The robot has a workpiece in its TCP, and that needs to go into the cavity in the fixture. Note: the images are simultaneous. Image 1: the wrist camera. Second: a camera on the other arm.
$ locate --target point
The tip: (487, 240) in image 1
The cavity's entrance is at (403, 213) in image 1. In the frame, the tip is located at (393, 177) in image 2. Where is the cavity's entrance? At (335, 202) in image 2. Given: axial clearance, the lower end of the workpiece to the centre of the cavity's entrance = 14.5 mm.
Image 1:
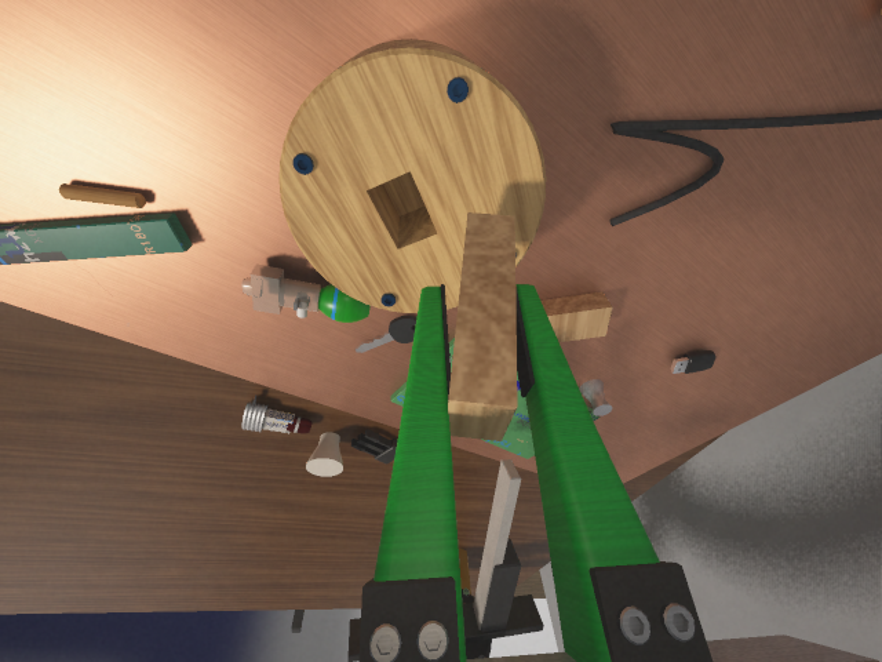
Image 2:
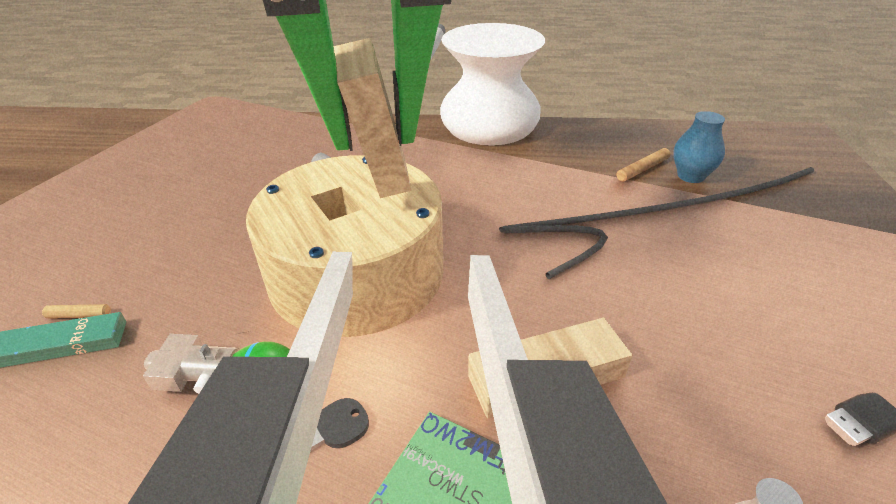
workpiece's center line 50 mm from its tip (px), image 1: (481, 358)
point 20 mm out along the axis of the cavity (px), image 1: (402, 237)
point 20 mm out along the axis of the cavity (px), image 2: (329, 169)
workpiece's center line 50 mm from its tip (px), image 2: (367, 98)
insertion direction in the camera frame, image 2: [0.01, 0.77, 0.64]
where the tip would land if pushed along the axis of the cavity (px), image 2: (395, 201)
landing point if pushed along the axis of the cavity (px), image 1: (481, 223)

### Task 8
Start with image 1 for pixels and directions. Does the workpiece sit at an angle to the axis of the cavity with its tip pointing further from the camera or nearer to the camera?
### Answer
nearer

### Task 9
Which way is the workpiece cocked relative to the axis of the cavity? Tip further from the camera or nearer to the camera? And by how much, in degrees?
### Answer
nearer, 12.5°

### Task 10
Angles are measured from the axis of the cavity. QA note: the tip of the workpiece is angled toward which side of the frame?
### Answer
Right

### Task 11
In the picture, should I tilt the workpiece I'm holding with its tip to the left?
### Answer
Yes

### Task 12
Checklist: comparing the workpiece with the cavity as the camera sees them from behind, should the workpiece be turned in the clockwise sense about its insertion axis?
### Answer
No

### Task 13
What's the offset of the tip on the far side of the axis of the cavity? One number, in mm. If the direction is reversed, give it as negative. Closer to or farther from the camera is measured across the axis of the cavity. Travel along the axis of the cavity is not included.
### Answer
10

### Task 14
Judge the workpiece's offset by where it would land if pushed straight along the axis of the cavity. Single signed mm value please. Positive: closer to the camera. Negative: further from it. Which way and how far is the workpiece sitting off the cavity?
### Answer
-10

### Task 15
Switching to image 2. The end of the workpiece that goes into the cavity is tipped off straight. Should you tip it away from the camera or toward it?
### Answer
toward

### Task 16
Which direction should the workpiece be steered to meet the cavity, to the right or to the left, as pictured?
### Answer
It should be steered to the left.

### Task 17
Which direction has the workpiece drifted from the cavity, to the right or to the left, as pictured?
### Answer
It has drifted to the right.
